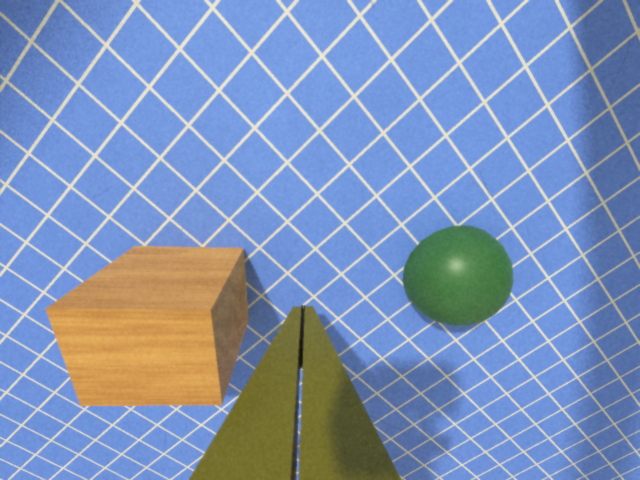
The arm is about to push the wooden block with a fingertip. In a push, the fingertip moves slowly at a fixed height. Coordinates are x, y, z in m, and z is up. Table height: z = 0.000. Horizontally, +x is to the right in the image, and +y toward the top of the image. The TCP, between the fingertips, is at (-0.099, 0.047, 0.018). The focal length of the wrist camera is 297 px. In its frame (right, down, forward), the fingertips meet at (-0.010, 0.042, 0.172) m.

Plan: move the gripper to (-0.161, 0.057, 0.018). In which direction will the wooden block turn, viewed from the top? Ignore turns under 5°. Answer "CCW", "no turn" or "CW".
no turn

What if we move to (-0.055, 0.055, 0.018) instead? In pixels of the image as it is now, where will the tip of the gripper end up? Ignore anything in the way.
(379, 300)

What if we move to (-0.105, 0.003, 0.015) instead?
(294, 369)

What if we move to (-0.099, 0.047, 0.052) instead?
(301, 356)
